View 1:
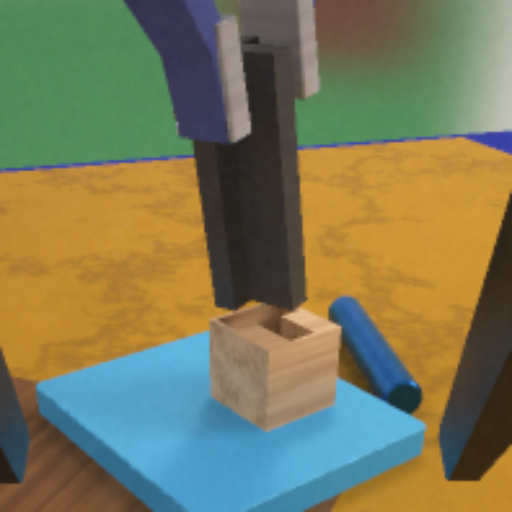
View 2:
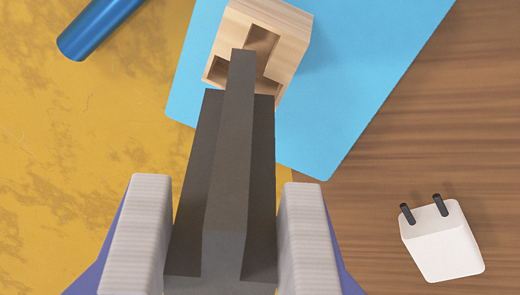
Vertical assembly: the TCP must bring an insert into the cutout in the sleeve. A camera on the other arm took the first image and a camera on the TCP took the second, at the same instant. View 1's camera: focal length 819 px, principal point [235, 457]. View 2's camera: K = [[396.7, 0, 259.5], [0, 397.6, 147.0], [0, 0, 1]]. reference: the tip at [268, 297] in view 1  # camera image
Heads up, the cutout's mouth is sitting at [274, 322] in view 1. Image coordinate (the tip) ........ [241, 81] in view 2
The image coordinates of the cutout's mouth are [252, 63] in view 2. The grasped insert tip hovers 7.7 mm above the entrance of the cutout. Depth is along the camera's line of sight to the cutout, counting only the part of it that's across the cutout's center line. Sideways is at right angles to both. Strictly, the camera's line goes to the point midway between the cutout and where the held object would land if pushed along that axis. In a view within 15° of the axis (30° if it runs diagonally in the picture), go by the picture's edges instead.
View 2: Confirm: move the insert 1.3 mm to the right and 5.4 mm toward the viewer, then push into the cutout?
Not yet. Swing the insert's back end 8.5° to the left, pivoting on its tip. Roll it 14.7° clockwise, as seen from its back end. Then make that move, and push it straight in.
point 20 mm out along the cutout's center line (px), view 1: [276, 269]
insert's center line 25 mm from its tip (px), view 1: [262, 232]
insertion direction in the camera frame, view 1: [-0.01, 0.84, 0.54]
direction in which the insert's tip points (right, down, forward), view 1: [0.11, 0.78, 0.61]
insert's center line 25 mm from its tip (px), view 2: [237, 119]
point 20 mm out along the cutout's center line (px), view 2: [242, 86]
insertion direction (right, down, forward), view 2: [0.16, -0.60, 0.79]
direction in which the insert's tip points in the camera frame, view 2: [0.02, -0.64, 0.76]
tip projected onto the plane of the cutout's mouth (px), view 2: [244, 72]
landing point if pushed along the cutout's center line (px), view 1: [267, 317]

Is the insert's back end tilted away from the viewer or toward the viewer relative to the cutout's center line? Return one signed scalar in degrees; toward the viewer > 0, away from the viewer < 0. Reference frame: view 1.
5.7

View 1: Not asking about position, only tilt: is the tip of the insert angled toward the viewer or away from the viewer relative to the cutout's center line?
away
